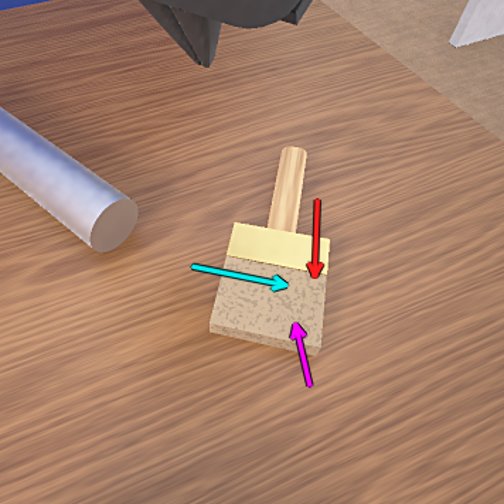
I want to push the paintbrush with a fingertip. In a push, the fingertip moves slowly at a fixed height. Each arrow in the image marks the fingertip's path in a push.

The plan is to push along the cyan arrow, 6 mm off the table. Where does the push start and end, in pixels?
From [193, 266] to [285, 285]

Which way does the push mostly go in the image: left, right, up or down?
right

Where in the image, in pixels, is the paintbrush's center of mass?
[277, 250]

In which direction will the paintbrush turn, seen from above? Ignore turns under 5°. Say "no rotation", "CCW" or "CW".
CCW
